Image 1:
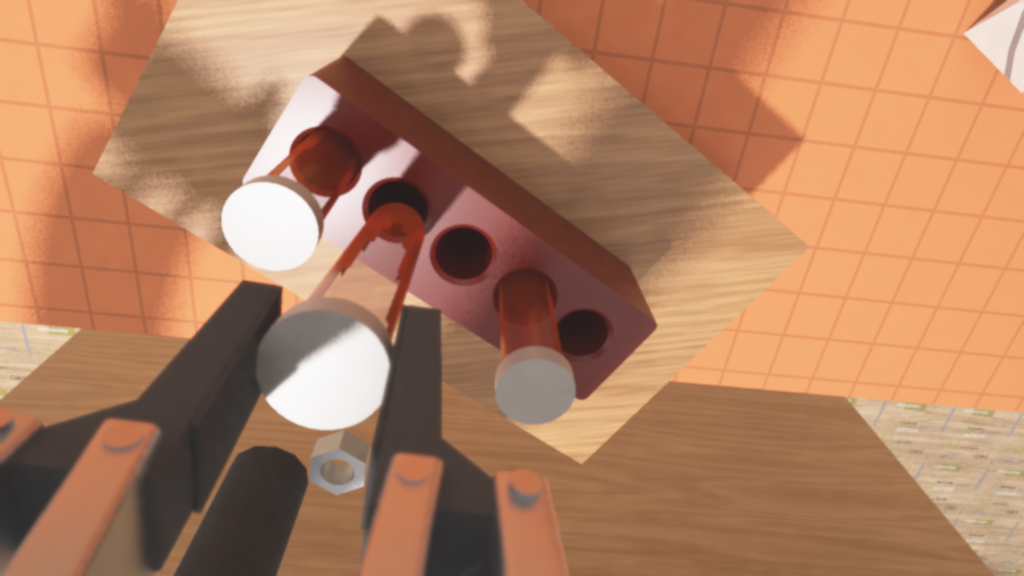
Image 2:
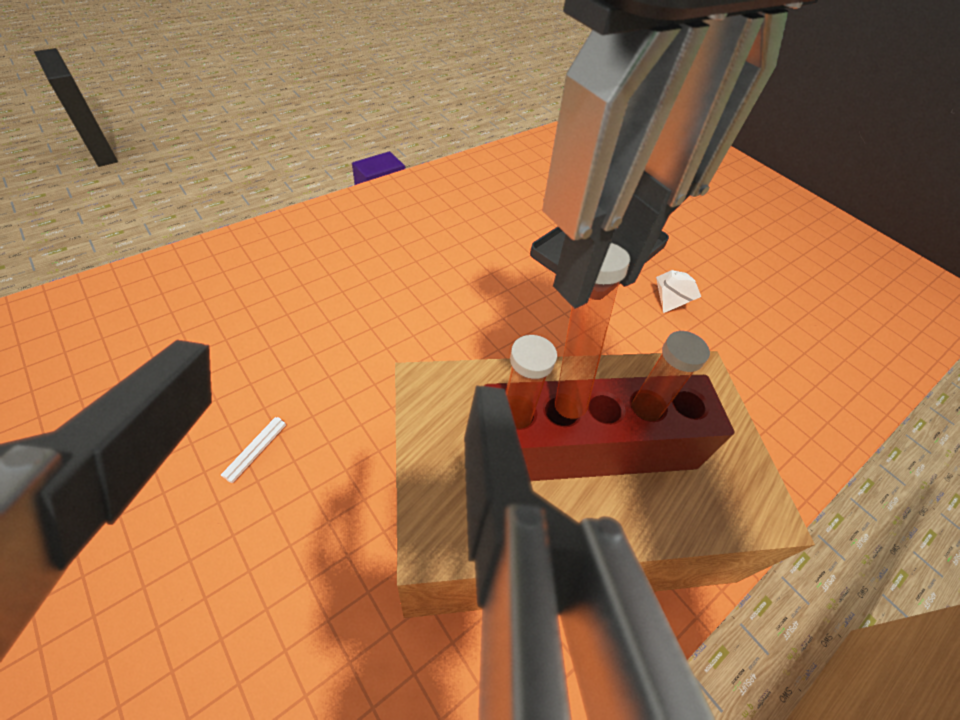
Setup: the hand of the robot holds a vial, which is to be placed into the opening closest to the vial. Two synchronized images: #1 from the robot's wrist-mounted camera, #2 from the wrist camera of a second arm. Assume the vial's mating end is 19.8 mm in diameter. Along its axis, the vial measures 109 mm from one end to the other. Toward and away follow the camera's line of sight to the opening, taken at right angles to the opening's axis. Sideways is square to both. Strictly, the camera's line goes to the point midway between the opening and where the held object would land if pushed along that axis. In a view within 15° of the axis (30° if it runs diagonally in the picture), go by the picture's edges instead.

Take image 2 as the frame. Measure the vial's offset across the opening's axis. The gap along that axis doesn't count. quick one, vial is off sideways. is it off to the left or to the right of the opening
to the right
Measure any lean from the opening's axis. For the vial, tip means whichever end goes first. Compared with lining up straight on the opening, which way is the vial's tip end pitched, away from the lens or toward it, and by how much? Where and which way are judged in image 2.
Toward the lens, 4°
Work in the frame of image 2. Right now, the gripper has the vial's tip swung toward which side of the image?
Right
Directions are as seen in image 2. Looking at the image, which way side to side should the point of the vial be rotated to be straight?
Left
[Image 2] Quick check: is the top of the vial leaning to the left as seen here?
Yes.
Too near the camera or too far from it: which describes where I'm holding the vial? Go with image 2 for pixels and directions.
Too near the camera.
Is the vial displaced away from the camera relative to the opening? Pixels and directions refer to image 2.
No
